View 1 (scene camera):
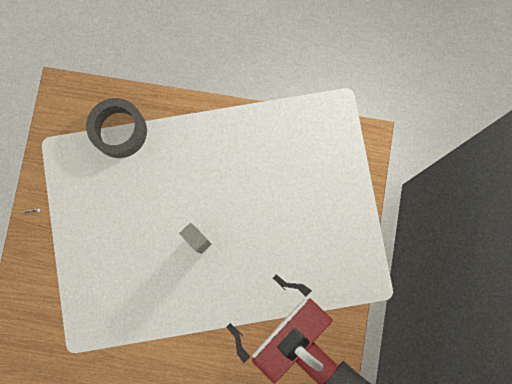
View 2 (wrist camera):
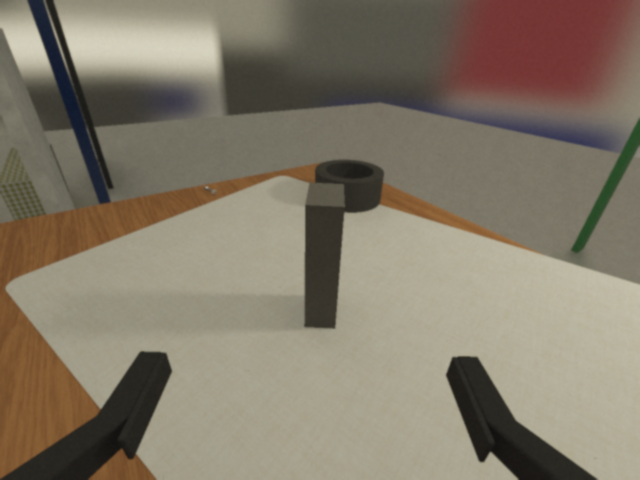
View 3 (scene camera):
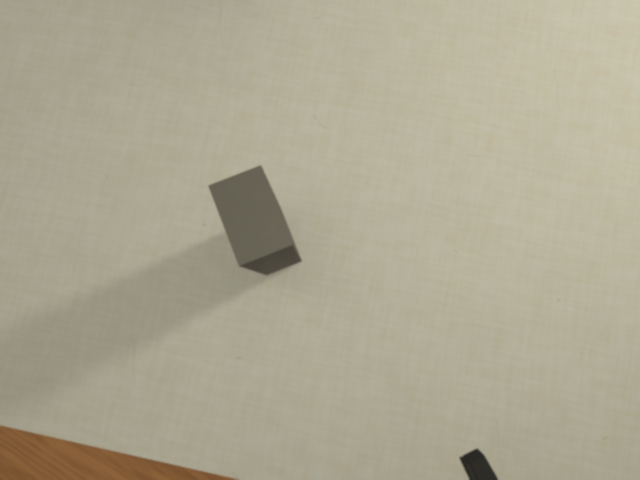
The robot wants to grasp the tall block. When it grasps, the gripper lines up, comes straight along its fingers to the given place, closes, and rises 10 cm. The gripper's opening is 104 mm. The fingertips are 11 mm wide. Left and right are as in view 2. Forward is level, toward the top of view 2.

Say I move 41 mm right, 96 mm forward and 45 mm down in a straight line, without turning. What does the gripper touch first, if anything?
Nothing
